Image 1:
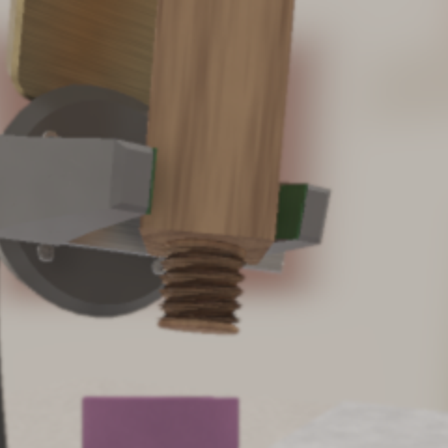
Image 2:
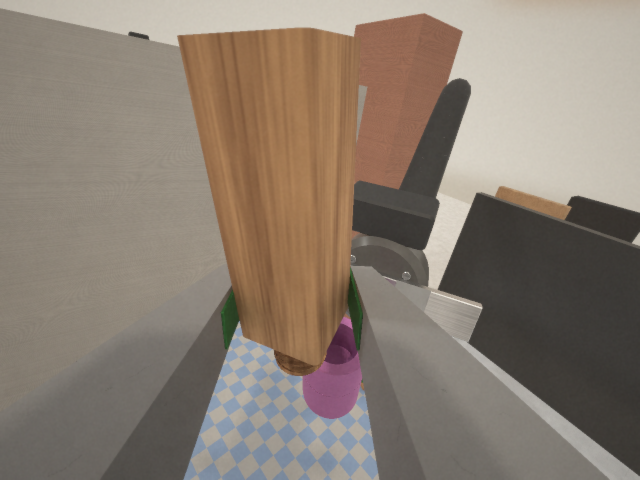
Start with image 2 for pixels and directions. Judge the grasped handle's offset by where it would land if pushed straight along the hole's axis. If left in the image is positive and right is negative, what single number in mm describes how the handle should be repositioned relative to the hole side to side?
-11.3 mm
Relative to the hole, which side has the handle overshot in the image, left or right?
Left
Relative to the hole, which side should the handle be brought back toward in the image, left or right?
Right
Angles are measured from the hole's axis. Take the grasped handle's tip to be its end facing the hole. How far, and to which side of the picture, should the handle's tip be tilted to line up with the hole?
3° to the left
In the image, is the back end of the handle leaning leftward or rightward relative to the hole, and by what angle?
Leftward, 3°
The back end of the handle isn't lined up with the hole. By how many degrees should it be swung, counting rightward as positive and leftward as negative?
+3°
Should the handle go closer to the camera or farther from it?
Farther
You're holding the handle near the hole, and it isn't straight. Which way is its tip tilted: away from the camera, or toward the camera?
toward
